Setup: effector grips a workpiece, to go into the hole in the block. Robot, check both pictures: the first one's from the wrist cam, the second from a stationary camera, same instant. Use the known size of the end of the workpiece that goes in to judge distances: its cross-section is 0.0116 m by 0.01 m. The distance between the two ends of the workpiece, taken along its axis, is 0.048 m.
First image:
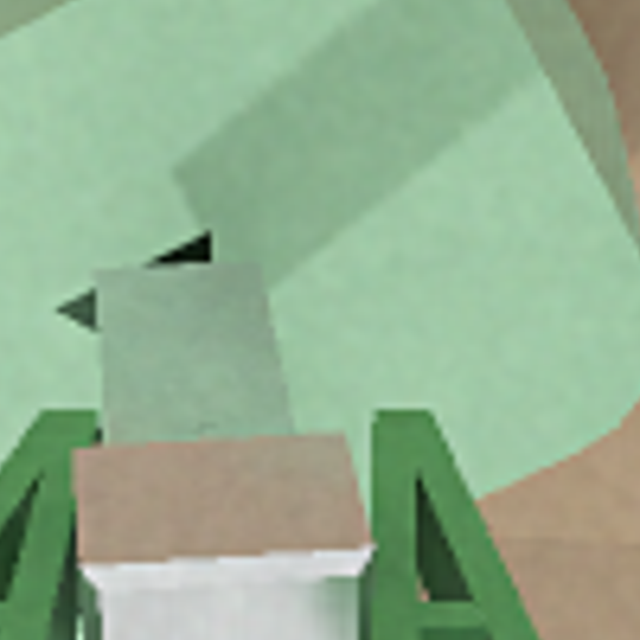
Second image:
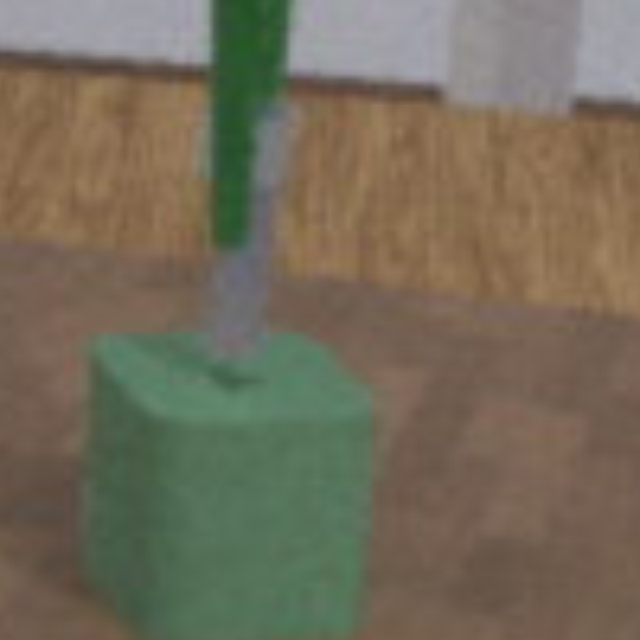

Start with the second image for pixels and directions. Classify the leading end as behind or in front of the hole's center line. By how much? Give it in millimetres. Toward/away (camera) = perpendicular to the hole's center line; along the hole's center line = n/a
behind, 2.3 mm
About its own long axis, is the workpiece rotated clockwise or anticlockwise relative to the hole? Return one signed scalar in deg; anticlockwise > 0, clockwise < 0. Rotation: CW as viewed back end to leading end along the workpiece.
-28
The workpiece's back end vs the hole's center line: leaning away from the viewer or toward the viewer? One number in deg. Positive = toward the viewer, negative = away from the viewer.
-7
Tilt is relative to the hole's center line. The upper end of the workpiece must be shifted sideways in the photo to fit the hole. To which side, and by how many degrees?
Left, 3°
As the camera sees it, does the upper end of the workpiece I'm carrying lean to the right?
Yes
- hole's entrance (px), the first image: (158, 312)
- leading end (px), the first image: (178, 307)
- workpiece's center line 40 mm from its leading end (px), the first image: (221, 609)
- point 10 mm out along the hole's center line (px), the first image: (145, 370)
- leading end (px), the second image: (226, 353)
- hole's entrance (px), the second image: (235, 381)
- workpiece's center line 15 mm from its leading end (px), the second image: (234, 276)
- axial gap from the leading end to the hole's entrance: 4.8 mm
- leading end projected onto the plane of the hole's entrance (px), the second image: (224, 377)
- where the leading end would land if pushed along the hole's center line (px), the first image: (183, 281)
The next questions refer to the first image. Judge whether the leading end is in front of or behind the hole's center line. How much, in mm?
in front, 2.8 mm
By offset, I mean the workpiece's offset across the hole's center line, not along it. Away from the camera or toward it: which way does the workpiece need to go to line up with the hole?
away
